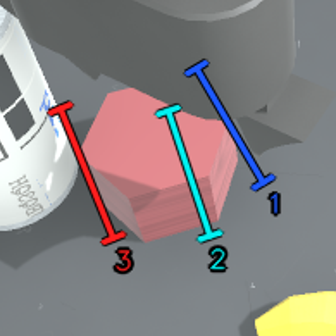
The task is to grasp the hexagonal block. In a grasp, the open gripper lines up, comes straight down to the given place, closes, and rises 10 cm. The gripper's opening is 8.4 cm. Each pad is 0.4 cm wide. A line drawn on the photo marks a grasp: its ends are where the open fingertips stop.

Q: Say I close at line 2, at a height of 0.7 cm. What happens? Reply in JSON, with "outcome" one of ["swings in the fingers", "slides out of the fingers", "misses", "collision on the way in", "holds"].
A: {"outcome": "holds"}
